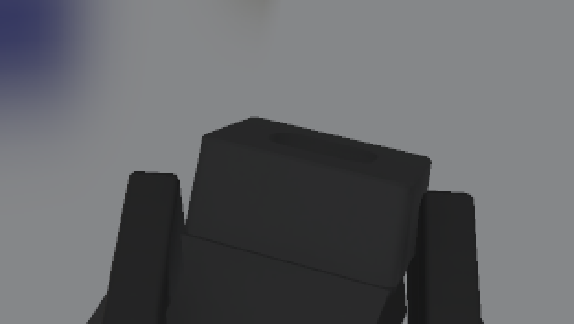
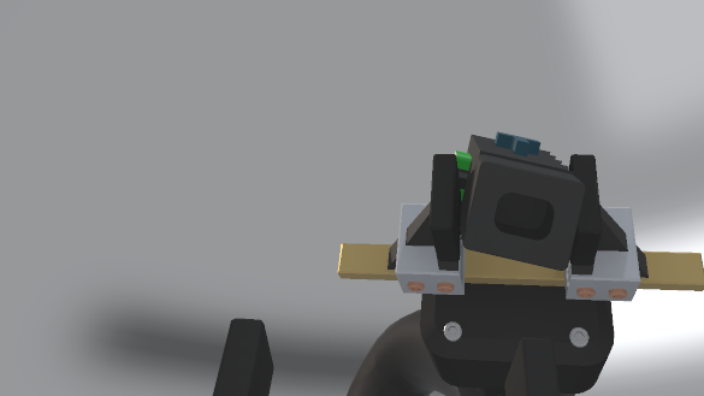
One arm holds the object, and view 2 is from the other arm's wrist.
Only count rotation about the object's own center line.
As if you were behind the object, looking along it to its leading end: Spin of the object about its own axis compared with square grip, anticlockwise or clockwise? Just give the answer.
anticlockwise
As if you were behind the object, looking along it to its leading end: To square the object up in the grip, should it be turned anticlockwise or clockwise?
clockwise
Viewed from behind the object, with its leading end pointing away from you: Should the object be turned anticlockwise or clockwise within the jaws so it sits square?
clockwise
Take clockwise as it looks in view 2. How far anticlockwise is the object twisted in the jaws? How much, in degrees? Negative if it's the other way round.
-14
